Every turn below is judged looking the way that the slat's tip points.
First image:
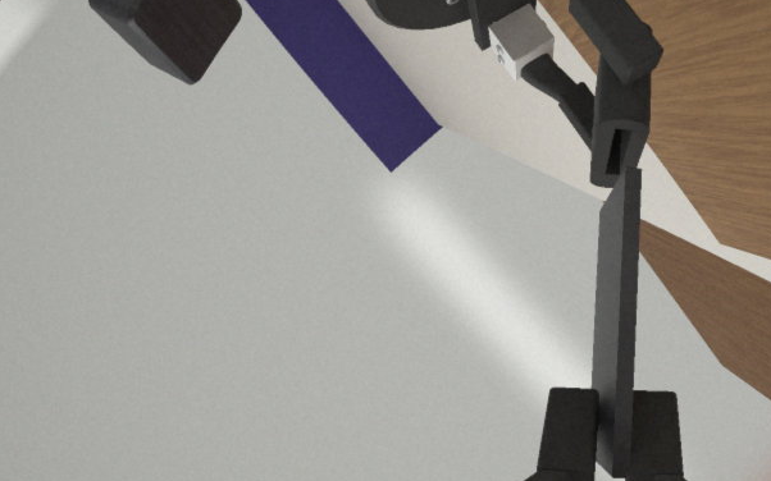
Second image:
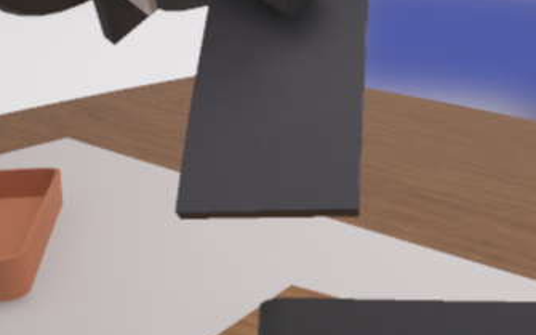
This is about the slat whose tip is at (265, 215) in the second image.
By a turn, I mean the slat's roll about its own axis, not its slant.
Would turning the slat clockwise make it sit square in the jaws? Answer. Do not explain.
no

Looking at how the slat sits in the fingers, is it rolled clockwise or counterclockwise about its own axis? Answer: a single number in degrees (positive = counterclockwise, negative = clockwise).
-10
